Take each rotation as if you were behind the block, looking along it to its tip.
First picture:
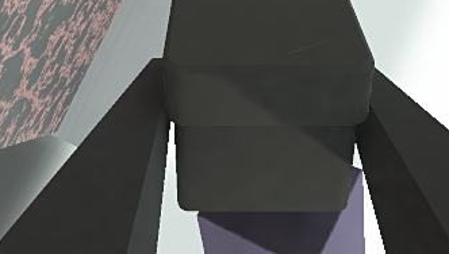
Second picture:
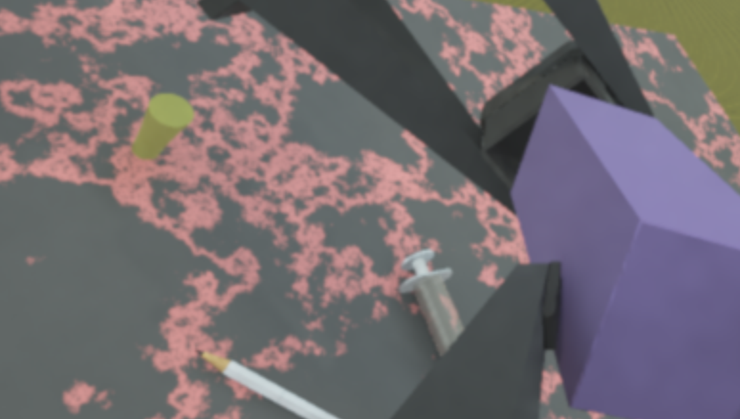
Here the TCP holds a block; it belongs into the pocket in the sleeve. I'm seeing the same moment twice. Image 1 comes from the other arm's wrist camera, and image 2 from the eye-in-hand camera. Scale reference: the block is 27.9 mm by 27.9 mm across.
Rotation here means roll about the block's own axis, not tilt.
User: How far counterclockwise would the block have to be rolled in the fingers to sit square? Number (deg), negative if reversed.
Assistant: 21
